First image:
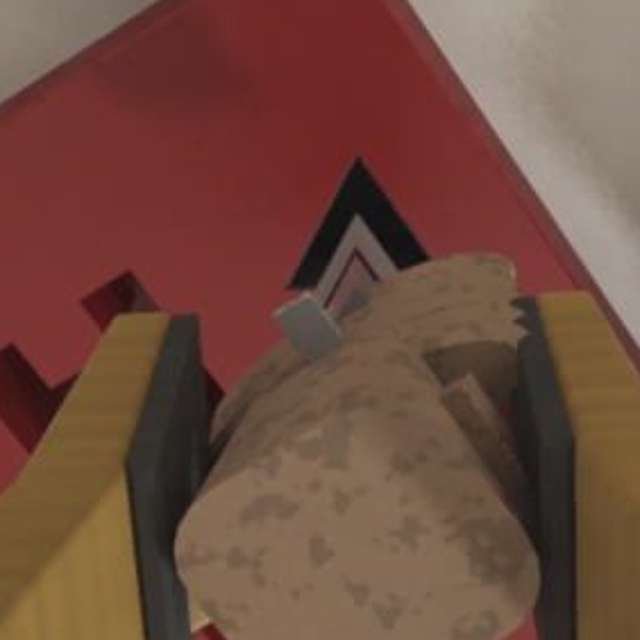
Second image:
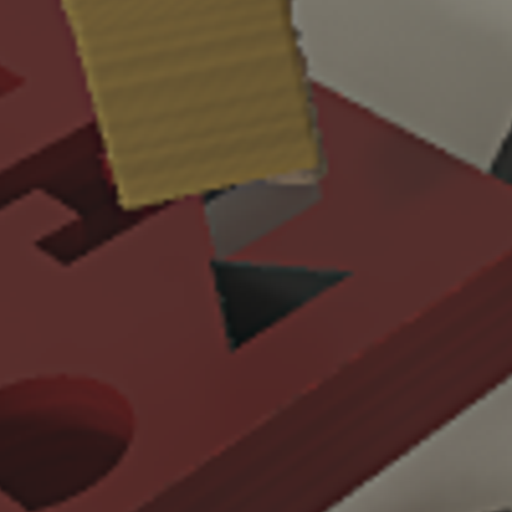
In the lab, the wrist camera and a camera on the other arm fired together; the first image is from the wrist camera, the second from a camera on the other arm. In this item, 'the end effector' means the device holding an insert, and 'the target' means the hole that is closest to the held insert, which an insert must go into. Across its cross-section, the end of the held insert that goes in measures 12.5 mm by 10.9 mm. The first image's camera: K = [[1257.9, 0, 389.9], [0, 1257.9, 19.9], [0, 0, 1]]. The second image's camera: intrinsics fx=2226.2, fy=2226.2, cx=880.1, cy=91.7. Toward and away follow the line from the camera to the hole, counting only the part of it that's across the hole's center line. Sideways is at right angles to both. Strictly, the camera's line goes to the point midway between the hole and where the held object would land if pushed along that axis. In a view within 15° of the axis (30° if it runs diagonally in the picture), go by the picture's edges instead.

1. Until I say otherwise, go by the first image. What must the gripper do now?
It's lined up and straight, so guide it straight in.
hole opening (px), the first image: (362, 242)
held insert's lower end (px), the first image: (362, 288)
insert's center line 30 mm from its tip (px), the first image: (359, 505)
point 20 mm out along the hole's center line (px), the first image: (362, 349)
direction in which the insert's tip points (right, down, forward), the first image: [-0.02, -0.25, 0.97]
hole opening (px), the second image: (265, 293)
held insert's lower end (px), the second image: (247, 218)
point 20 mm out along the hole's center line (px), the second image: (227, 131)
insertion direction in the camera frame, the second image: [0.02, 0.82, 0.57]
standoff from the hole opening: 9.6 mm
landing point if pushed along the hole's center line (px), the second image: (265, 293)
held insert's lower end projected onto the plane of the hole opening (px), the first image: (362, 242)
